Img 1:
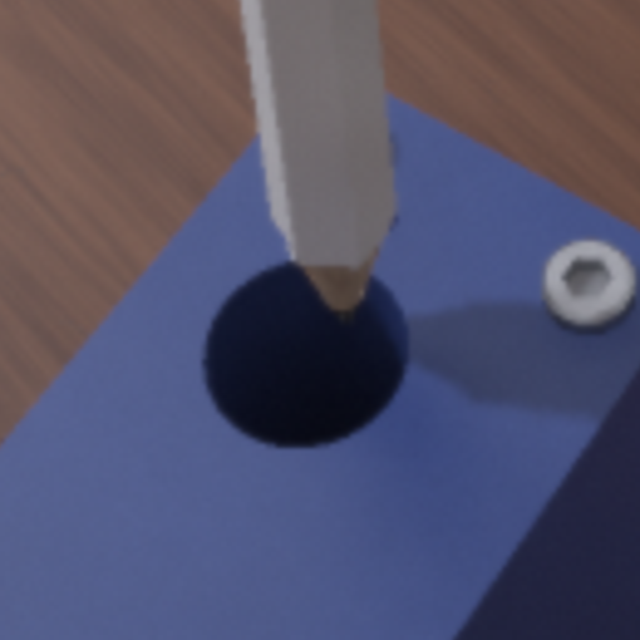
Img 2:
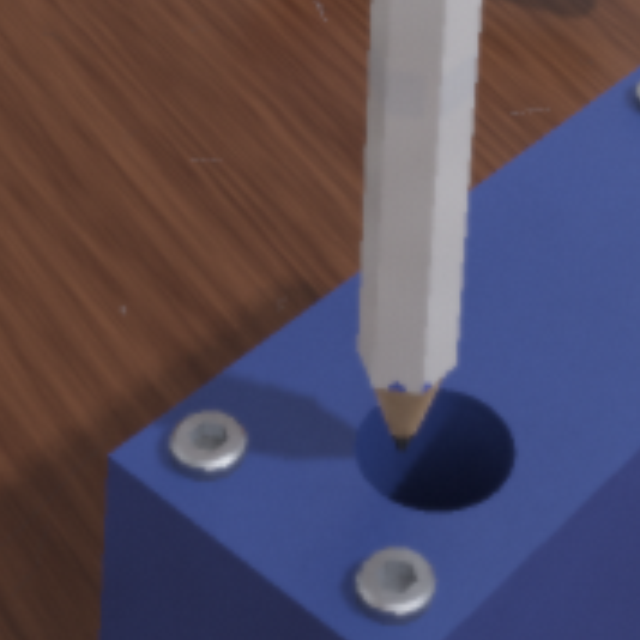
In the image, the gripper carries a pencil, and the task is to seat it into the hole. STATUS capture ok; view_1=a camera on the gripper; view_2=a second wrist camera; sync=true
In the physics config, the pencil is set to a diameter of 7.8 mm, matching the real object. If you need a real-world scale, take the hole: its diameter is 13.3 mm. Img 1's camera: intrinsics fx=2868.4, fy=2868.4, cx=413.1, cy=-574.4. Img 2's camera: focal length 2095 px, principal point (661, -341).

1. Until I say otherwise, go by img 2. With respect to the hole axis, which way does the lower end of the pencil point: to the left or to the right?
Right
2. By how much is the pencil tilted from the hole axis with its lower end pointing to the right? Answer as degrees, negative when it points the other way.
3
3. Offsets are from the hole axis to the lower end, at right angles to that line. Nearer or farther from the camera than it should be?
nearer
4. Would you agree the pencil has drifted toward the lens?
Yes
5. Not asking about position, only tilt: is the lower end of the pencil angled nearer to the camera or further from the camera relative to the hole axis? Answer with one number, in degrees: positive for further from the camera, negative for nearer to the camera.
4
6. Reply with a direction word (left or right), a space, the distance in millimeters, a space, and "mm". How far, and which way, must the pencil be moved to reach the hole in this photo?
right 3 mm
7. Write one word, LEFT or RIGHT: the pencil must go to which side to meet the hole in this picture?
RIGHT
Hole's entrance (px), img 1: (306, 351)
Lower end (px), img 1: (346, 318)
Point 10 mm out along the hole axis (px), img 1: (284, 266)
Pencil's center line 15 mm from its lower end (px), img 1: (328, 172)
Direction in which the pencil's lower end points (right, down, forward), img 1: [0.06, 0.78, 0.62]
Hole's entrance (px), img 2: (435, 448)
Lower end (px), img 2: (402, 447)
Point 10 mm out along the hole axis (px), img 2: (448, 356)
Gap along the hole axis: 1 mm
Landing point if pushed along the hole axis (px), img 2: (400, 458)
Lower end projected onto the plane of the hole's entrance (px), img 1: (349, 327)
